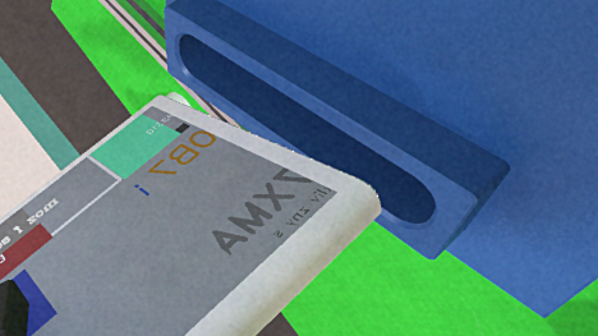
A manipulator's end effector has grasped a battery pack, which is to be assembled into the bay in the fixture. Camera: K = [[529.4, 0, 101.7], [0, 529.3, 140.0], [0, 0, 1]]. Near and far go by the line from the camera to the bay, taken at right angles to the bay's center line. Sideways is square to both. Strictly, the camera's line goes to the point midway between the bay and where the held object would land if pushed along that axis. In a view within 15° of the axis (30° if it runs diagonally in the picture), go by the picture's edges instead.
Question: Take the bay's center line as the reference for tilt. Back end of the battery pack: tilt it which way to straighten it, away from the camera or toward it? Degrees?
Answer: Toward the camera, 5°
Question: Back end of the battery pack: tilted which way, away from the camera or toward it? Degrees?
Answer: Away from the camera, 5°
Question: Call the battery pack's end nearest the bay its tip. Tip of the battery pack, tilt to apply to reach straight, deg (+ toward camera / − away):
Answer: -5°
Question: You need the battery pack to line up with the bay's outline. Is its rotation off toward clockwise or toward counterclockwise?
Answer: It's off toward counterclockwise.
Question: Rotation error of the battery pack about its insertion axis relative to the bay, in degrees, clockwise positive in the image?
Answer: -20
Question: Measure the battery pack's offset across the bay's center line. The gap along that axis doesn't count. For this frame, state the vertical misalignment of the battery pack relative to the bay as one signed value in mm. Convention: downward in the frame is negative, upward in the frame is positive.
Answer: +0.7 mm
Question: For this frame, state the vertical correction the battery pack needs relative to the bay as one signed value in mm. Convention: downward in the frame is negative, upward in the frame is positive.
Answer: -0.7 mm
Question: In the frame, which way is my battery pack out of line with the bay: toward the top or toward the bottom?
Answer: top
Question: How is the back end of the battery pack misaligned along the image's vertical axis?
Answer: Tilted down
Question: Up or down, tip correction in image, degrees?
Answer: Down 3°
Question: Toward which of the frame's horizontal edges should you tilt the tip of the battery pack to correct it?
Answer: Toward the bottom edge
